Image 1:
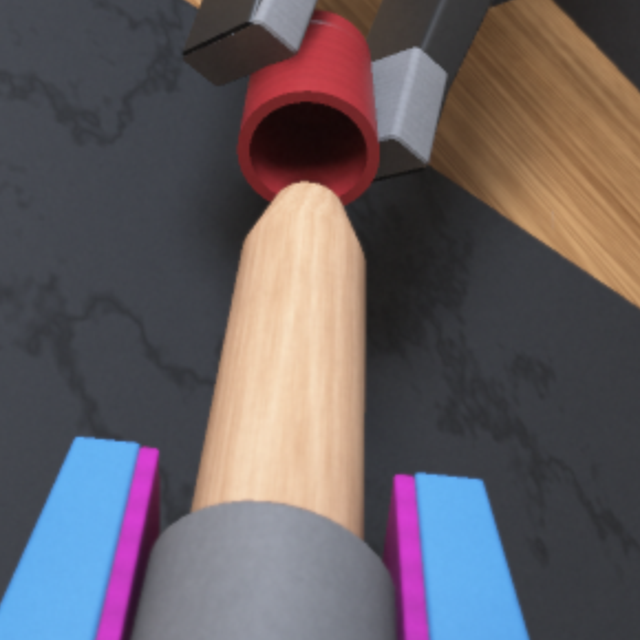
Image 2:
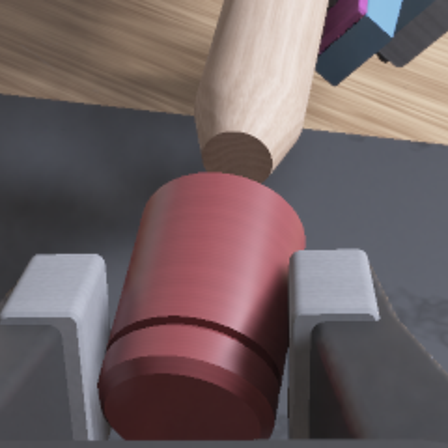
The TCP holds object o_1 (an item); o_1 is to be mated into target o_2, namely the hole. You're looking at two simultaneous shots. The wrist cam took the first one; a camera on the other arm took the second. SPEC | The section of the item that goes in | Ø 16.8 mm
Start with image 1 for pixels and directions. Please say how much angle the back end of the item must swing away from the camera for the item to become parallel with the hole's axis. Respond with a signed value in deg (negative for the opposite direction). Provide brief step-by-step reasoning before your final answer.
Leading end at (307, 212)
50 mm back along its center line: (270, 586)
If it were straight, that would be at (293, 578)
The difference has a component of 11.6 px away from the camera
At about 7.69 px/mm, that's 11.6 / 7.69 = 1.5 mm
Its back end leans asin(1.5 / 50) = 2° that way, so its leading end points towards the camera
Answer: -2
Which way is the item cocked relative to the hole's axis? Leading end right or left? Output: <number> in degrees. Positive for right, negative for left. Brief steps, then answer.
Leading end at (307, 212)
50 mm back along its center line: (270, 586)
If it were straight, that would be at (293, 578)
The difference has a component of 22.3 px left
At about 11.14 px/mm, that's 22.3 / 11.14 = 2.0 mm
Its back end leans asin(2.0 / 50) = 2° that way, so its leading end points right
Answer: 2
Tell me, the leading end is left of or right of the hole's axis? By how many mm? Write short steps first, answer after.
Leading end at (307, 212), hole at (308, 153)
Gap along the axis ≈ 14.5 mm
Pushed straight in, it lands at (310, 153)
Its miss has a component of 2.2 px right
Scale that way ≈ 6.17 px/mm
Offset = 2.2 / 6.17 = 0.4 mm
Answer: right, 0.4 mm
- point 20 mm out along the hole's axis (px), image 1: (304, 237)
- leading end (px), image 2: (237, 160)
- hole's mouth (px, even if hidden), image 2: (222, 235)
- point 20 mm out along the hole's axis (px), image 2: (244, 135)
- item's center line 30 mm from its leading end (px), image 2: (268, 36)
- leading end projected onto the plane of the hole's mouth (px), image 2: (221, 234)
